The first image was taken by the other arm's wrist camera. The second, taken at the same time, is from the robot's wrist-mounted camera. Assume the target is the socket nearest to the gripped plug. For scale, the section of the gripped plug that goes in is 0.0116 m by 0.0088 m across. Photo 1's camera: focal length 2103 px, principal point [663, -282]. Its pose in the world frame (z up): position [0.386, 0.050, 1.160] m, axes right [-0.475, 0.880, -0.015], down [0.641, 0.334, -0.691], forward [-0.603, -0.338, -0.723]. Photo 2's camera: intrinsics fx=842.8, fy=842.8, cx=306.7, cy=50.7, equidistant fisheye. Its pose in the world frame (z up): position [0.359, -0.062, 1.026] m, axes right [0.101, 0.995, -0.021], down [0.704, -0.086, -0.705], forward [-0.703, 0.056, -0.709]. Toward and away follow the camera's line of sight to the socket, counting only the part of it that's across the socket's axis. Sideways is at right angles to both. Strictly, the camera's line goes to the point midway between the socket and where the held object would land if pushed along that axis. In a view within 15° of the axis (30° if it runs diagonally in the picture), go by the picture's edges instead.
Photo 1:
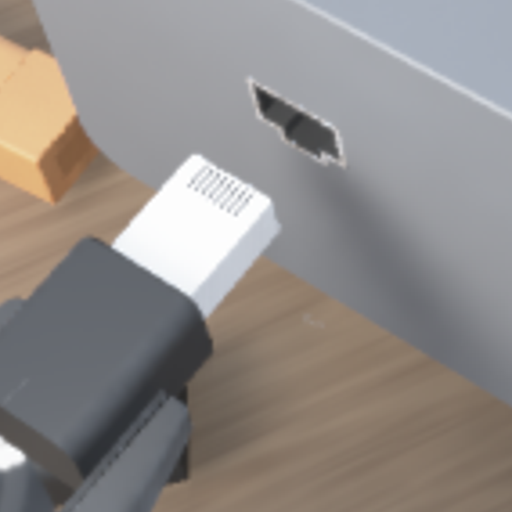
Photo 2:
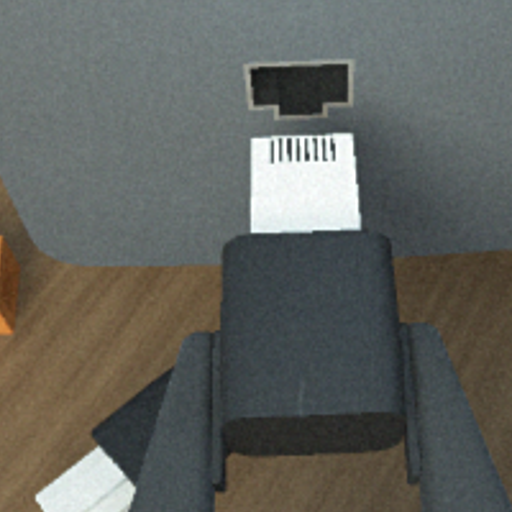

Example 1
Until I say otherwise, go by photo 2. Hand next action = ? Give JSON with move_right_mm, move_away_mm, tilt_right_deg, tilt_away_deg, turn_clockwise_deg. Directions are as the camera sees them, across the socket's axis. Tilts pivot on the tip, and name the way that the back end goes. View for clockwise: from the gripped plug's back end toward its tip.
{"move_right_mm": 0.0, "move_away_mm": 0.0, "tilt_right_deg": 0, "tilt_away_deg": 0, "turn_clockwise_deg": 0}
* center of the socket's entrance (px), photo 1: [297, 122]
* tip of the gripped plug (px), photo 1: [237, 190]
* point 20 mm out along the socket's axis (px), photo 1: [185, 251]
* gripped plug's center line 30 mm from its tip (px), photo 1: [57, 399]
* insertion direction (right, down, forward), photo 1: [0.53, -0.62, 0.58]
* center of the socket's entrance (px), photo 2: [299, 85]
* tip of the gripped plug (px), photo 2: [302, 152]
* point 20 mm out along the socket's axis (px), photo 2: [305, 216]
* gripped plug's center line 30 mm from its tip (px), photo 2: [312, 388]
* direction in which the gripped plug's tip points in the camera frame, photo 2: [-0.04, -0.71, 0.71]
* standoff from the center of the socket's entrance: 10.8 mm
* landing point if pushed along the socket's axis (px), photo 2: [299, 85]
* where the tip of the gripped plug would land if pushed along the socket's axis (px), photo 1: [297, 122]

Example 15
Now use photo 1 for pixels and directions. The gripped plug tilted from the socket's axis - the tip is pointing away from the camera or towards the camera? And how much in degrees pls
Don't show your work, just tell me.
0°
